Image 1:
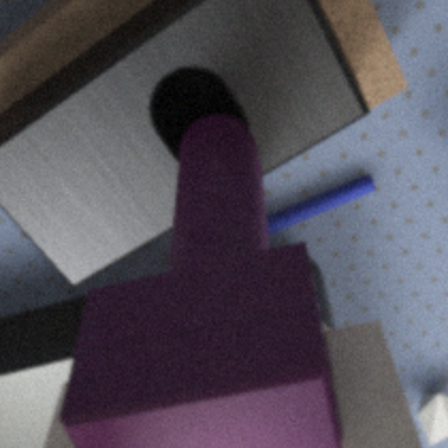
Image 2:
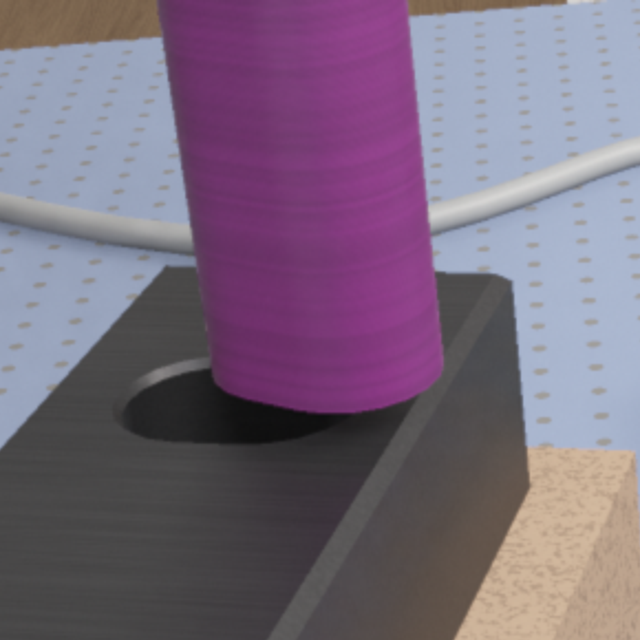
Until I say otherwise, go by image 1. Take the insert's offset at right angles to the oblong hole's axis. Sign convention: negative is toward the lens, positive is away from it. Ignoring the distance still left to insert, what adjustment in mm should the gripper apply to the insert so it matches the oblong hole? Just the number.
-9.7
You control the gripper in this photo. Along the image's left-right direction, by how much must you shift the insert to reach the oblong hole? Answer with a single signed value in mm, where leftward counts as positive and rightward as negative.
+6.3 mm
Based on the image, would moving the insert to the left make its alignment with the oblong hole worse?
No
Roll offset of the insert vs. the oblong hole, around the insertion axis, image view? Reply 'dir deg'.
cw 18.1
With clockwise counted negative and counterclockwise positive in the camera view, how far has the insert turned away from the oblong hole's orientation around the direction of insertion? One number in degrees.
-18.1°
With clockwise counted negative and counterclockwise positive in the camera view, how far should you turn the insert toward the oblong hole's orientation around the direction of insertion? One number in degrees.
+18.1°
